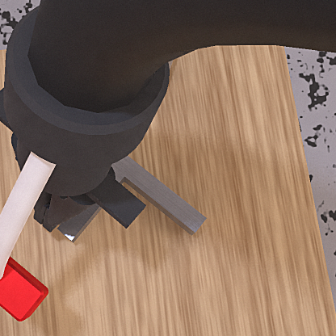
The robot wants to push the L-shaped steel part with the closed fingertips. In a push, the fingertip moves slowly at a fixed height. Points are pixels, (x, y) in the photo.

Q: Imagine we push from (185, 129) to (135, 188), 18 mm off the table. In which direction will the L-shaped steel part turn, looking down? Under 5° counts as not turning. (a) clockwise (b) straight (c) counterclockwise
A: b
